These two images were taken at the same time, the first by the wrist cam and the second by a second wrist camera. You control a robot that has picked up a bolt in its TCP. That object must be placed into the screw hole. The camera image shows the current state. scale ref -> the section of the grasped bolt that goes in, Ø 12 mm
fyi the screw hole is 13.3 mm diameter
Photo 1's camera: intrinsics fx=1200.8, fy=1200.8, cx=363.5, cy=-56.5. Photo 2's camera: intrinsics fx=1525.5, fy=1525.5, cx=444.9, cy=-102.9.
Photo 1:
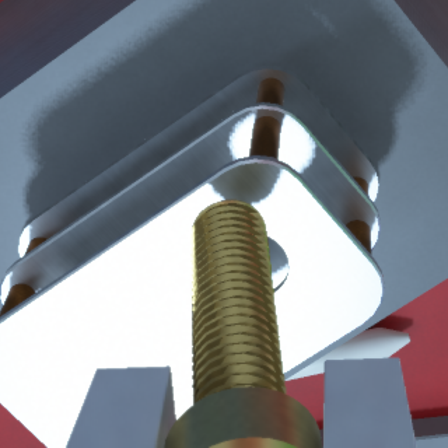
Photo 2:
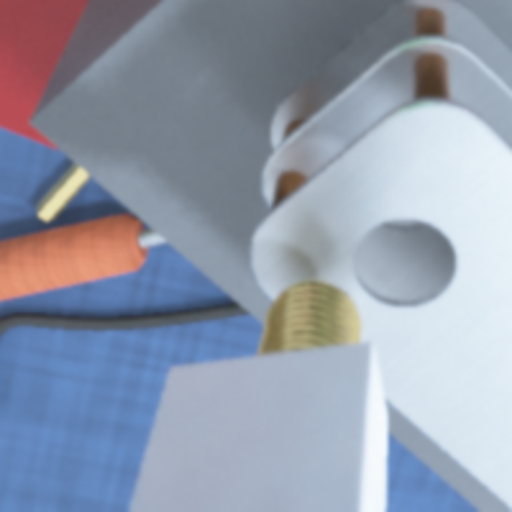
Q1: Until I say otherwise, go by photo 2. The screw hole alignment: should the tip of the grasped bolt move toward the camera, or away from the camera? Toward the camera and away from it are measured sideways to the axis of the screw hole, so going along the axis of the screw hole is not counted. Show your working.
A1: Photo 2: tip at (314, 321), screw hole at (405, 263)
Photo 1: tip at (228, 230), screw hole at (248, 266)
Let g be the gap along the axis, d the offset away from photo 2's camera, and s the offset to the right in photo 2
s ≈ -10.9 mm
In photo 2 it looks 7.0 mm out along the axis: 0.55 g + 0.83 d + 0.04 s = 7.0
In photo 1 it looks -3.7 mm across the axis (right is positive): -1.0 d - 0.04 s = -3.7
Solving: g = 7.3 mm, d = 4.1 mm
Answer: toward
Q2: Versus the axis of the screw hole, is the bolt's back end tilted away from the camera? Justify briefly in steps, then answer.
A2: If it were straight, the bolt would be seen about 36° from end-on
It's seen about 29° from end-on
Its back end leans 36 - 29 = 7° toward the camera, so its tip points away from the camera
Answer: no
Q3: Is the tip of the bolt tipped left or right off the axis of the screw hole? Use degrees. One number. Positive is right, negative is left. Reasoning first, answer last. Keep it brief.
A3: Tip at (314, 321)
10 mm back along its center line: (307, 364)
If it were straight, that would be at (309, 373)
The difference has a component of 2.3 px left
At about 8.59 px/mm, that's 2.3 / 8.59 = 0.3 mm
Its back end leans asin(0.3 / 10) = 2° that way, so its tip points right
Answer: +2
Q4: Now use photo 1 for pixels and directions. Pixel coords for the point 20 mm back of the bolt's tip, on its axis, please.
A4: (233, 311)
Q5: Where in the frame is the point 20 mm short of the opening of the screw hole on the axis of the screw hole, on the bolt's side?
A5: (239, 347)
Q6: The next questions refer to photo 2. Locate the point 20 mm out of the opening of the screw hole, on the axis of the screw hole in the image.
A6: (404, 362)
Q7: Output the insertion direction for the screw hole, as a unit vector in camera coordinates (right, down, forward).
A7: [-0.02, -0.34, 0.94]
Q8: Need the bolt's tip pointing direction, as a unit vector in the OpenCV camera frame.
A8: [0.00, -0.23, 0.97]
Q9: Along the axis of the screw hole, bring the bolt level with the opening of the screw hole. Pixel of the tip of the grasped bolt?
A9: (317, 287)
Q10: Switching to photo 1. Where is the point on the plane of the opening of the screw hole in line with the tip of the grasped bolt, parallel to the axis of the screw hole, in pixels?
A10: (232, 205)
